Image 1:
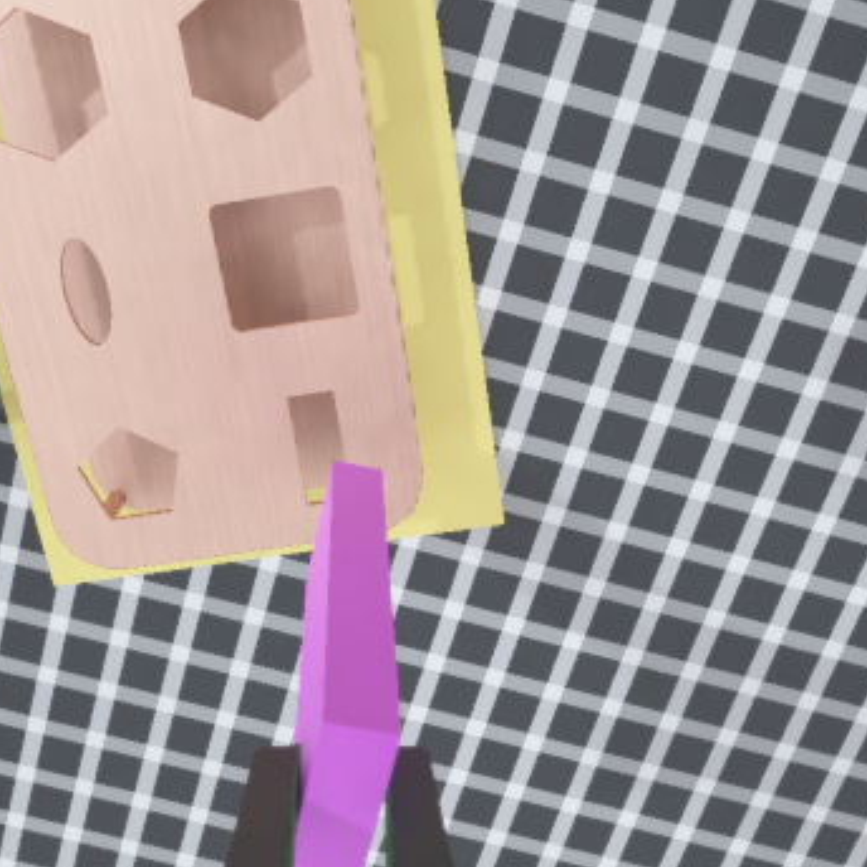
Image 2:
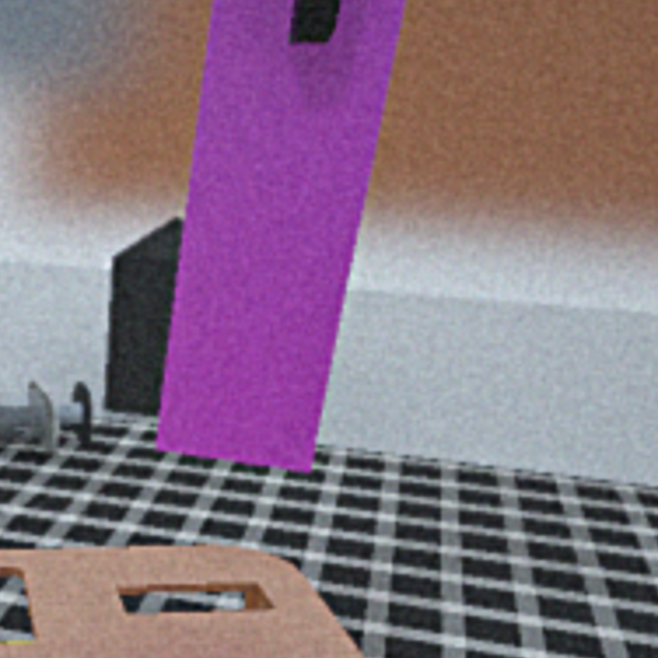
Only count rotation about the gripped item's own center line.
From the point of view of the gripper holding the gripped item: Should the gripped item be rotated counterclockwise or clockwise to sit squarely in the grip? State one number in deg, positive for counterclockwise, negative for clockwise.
12
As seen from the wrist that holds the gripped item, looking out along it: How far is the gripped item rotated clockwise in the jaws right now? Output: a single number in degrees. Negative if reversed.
12
